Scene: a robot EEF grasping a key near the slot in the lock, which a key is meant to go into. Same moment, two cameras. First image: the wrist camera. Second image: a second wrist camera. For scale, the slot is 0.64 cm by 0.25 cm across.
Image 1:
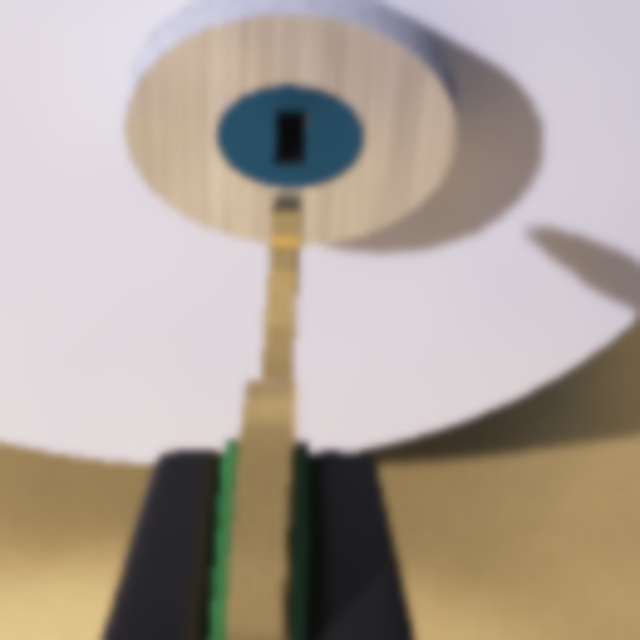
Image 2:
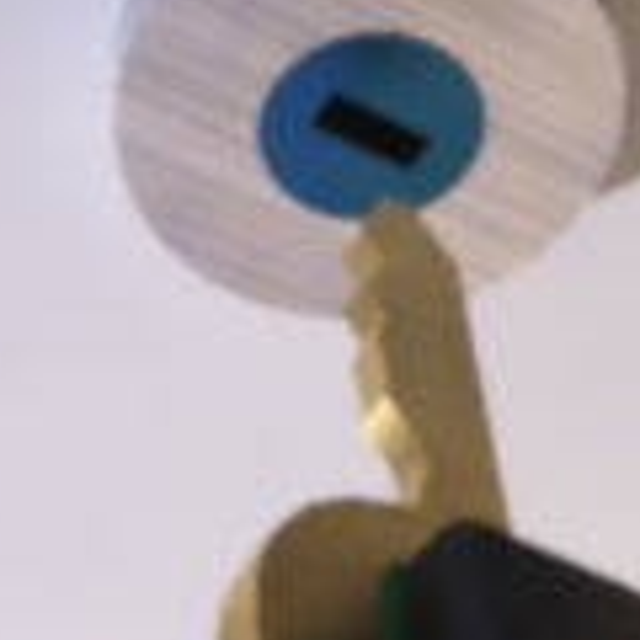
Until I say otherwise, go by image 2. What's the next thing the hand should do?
Tilt the key's tail end 2 deg towards the camera, pivoting on its tip. Then push it straight in.
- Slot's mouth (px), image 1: (290, 138)
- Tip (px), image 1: (288, 201)
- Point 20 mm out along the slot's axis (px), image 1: (284, 335)
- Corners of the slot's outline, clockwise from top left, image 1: (276, 109), (307, 111), (304, 165), (274, 164)
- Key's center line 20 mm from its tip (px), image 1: (274, 418)
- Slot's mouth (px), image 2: (372, 131)
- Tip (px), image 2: (387, 218)
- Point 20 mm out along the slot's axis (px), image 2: (417, 408)
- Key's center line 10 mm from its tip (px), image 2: (413, 365)
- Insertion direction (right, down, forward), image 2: [-0.12, -0.80, 0.58]
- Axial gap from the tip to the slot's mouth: 6.8 mm
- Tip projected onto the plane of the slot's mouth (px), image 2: (372, 131)
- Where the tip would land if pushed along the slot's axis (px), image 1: (290, 138)
